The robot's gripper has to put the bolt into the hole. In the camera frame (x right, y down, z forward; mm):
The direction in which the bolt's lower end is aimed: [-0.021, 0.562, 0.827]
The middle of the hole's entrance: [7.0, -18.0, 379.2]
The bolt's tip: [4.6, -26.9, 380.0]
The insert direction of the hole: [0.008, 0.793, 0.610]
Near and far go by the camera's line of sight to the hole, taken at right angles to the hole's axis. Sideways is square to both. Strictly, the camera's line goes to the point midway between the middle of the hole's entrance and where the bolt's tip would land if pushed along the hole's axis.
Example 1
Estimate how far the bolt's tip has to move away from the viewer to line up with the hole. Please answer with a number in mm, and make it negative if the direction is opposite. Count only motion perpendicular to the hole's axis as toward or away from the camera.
-6
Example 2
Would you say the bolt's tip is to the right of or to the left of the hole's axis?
left
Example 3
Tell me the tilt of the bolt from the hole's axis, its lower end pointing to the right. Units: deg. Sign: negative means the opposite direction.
-2
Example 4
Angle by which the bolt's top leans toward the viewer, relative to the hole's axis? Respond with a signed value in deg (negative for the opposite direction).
18
